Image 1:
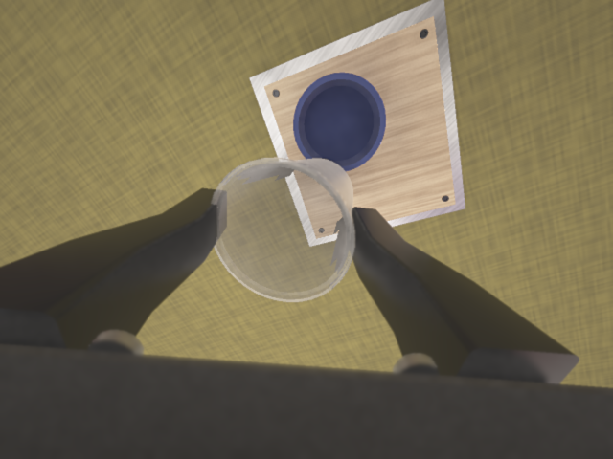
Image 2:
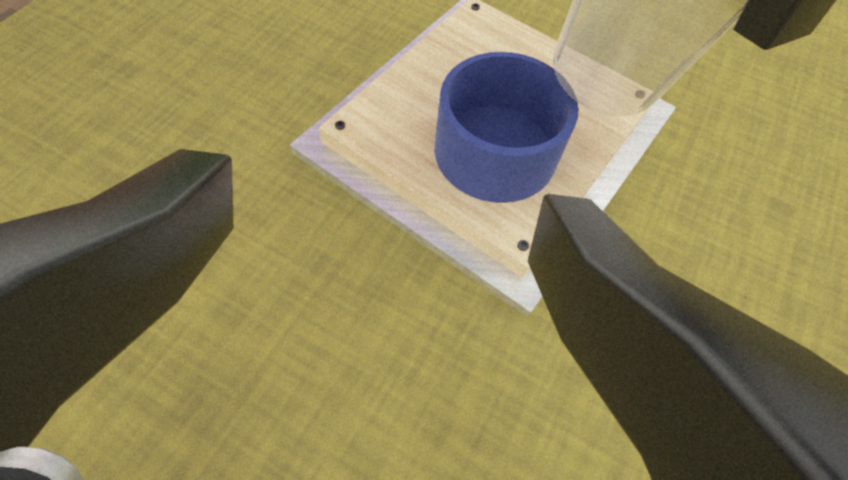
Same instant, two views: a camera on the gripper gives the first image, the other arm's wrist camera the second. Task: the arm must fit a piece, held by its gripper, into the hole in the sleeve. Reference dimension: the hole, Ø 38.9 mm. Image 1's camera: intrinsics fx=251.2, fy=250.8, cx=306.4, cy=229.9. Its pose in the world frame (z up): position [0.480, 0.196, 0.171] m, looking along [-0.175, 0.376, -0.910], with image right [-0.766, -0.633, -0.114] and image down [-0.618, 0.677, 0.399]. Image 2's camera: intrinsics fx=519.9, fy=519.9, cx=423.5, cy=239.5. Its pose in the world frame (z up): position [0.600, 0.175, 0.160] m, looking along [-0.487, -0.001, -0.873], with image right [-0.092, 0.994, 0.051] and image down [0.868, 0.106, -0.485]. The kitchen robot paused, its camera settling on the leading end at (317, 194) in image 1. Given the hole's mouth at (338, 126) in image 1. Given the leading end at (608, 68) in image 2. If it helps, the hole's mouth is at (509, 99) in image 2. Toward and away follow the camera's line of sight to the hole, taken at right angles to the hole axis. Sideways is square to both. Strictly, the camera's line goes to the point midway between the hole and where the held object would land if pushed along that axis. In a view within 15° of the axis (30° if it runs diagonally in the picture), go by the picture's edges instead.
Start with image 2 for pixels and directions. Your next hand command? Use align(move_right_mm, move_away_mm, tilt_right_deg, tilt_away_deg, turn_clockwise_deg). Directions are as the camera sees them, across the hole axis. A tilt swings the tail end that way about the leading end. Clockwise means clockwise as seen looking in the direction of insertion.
align(-25.9, -22.2, -6, 6, 0)
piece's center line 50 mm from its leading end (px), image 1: (286, 227)
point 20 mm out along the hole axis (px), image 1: (338, 127)
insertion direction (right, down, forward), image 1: [0.11, -0.40, 0.91]
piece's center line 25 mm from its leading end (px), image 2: (646, 8)
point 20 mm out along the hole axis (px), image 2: (523, 48)
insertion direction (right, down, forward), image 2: [-0.05, 0.48, 0.87]
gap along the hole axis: 4.2 mm
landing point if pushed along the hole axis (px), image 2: (603, 78)
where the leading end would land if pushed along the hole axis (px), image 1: (318, 192)
